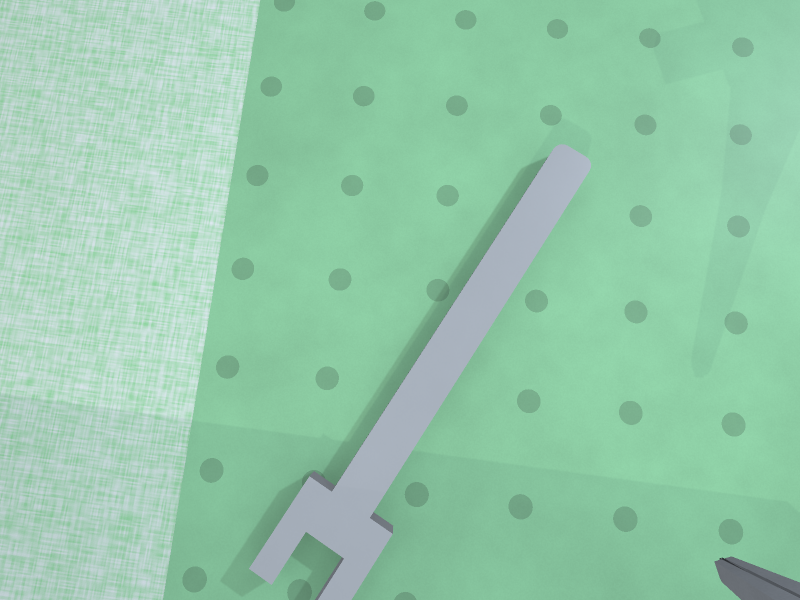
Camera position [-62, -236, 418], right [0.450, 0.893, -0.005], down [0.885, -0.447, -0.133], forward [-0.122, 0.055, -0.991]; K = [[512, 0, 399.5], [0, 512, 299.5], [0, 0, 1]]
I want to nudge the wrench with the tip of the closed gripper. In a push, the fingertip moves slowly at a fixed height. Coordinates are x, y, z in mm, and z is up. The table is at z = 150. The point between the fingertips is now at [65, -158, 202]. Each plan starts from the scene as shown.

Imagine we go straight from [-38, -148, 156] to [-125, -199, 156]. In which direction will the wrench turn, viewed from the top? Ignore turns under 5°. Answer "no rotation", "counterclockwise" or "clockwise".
counterclockwise

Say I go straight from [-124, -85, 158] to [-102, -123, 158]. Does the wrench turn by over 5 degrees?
No.

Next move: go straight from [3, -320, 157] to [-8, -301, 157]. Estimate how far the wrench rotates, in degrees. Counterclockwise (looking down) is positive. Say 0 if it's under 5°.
0

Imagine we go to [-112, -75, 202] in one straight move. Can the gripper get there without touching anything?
Yes.

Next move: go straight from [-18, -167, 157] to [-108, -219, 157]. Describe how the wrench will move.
It slides, and turns counterclockwise by about 25° (seen from above).

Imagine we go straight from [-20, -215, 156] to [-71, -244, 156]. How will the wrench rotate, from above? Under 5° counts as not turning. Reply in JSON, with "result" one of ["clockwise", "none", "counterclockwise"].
{"result": "clockwise"}
